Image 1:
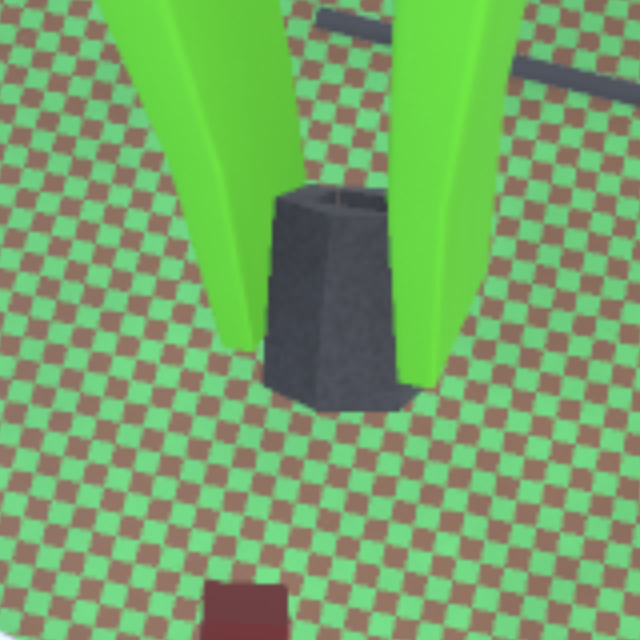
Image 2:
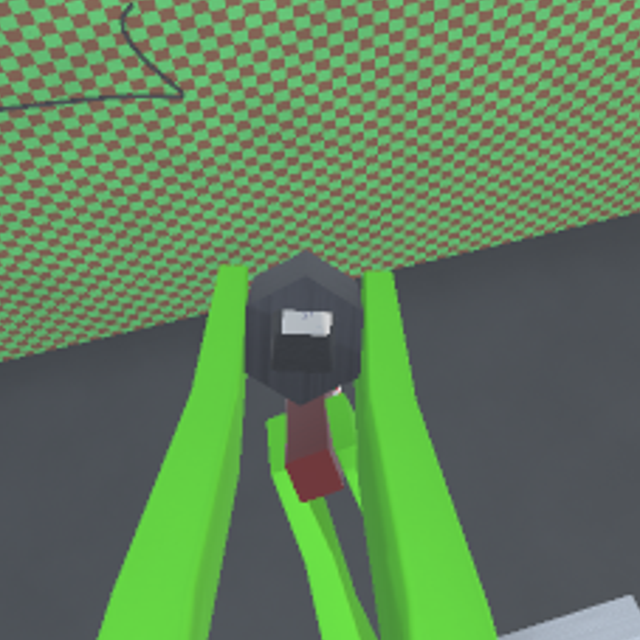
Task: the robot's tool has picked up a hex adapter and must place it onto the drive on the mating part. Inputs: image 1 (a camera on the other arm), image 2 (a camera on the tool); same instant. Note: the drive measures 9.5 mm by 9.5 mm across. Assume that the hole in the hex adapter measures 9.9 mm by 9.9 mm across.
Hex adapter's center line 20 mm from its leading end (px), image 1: [359, 226]

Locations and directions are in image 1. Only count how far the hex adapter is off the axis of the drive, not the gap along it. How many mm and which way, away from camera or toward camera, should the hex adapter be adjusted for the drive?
37.6 mm toward the camera.

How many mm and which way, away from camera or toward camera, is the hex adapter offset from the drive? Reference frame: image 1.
37.6 mm away from the camera.

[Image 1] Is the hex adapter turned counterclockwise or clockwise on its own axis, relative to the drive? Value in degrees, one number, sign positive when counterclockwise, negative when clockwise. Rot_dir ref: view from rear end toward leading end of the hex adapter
-24
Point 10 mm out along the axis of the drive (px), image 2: [315, 499]
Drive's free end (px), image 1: [245, 602]
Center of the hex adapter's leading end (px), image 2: [303, 307]
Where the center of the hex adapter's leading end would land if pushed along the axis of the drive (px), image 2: [303, 291]
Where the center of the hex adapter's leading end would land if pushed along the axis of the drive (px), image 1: [335, 474]

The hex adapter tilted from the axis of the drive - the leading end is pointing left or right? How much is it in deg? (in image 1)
0°
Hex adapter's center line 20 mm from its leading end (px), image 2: [303, 337]
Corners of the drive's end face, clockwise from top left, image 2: [283, 464], [328, 448], [344, 488], [300, 504]
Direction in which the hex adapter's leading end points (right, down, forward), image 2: [0.02, -0.25, 0.97]
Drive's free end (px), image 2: [314, 476]

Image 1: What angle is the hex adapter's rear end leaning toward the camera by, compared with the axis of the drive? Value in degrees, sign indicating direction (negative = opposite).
-2
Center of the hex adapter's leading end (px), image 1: [343, 389]

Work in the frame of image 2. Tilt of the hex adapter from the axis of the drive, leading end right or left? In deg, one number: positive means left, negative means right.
-1

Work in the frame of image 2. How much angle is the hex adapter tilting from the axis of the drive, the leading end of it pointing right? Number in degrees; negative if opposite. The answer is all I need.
+1
